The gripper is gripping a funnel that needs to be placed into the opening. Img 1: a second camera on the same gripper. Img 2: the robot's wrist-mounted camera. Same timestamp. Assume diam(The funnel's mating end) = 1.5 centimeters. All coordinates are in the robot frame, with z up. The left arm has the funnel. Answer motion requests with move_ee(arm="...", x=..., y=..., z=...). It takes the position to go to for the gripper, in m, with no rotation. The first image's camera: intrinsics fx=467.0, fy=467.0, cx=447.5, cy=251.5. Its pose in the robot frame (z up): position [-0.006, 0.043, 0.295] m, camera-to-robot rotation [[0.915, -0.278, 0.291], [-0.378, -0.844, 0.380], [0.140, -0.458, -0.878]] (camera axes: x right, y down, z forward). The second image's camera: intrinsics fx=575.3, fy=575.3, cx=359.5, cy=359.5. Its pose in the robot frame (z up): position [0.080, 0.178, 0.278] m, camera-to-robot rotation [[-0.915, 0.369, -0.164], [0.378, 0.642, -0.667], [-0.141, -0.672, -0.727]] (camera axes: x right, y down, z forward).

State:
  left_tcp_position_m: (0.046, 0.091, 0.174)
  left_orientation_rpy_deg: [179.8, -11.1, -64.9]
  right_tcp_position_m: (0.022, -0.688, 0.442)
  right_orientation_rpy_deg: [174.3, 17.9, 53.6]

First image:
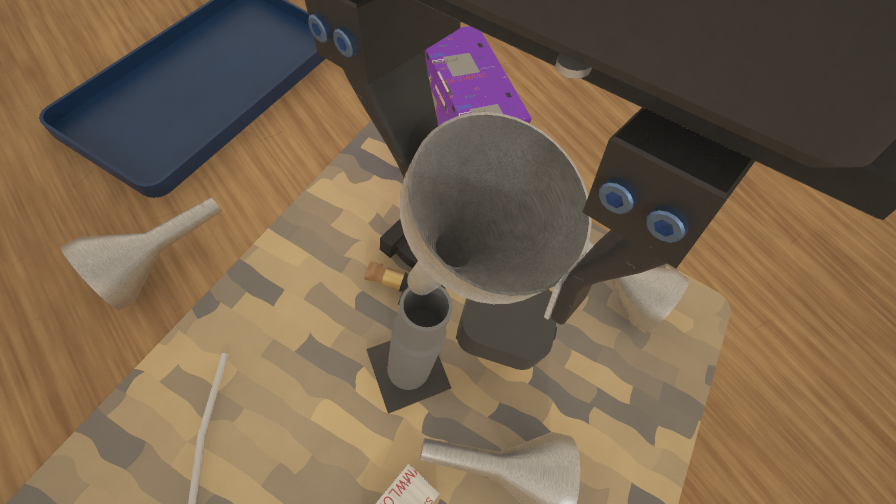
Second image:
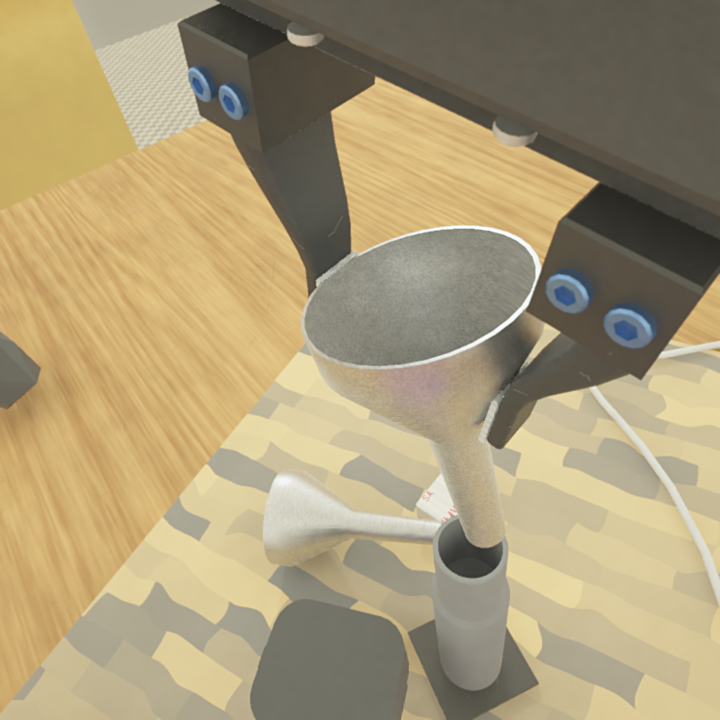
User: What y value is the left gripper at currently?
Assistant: 0.091
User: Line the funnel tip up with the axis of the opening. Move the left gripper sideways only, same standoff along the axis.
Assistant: move_ee(arm="left", x=0.048, y=0.086, z=0.174)
